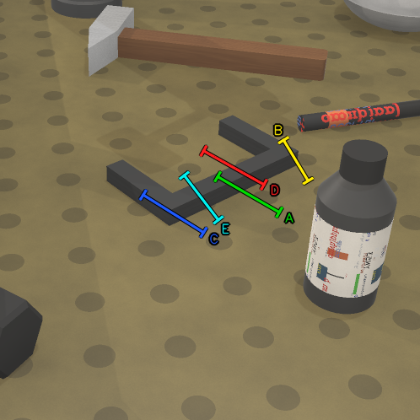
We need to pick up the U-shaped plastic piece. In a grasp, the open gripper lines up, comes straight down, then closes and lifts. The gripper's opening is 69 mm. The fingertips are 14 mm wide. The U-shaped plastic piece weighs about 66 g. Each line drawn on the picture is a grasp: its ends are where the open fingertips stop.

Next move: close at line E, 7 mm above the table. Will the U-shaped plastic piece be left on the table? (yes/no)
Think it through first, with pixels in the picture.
Open fingertips: [184, 175] and [218, 219]
Way in: clear.
The fingers overlap it by 9 mm from their tips.
Width at the pads: 22 mm
Once gripped, the pads press on it head-on.
Weight: about 66 g
Center of mass: [214, 172], 39 mm horizontally from the middle of where it's gripped
The pads can hold that.
Answer: no
